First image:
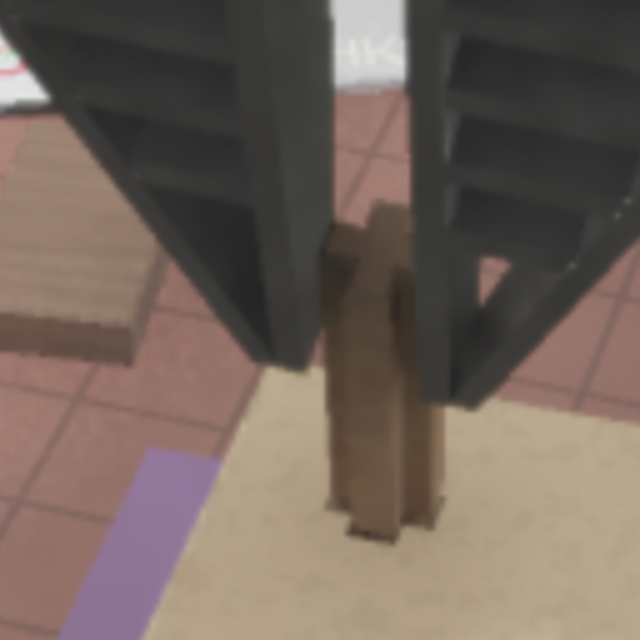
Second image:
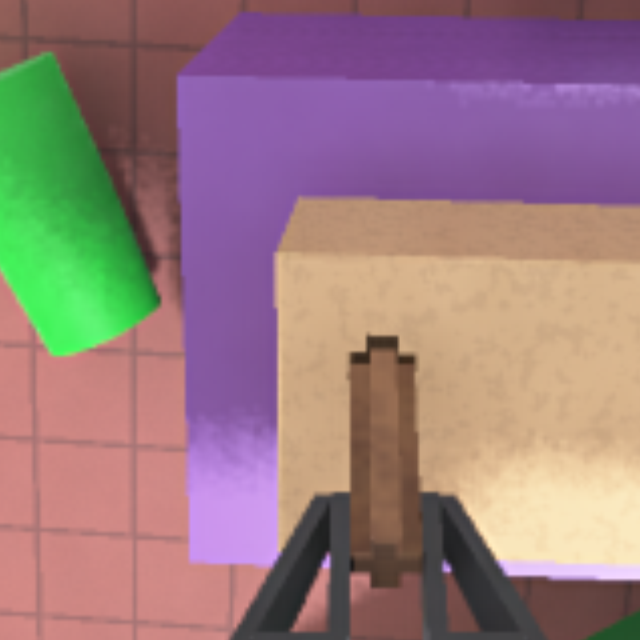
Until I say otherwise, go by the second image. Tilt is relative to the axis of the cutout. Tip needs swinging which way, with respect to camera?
Away from the camera.

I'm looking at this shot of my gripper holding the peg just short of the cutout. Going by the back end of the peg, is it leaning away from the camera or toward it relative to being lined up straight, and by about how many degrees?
Away from the camera, 18.2°

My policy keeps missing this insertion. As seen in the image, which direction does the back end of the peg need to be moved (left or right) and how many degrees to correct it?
Left, 5.9 degrees

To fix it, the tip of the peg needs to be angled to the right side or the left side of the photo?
It needs to be angled to the right side.
